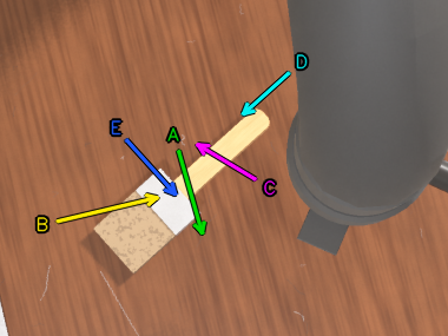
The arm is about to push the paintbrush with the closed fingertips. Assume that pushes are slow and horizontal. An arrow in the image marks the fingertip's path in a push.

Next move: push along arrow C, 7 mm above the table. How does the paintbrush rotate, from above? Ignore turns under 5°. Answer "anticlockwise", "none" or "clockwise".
anticlockwise
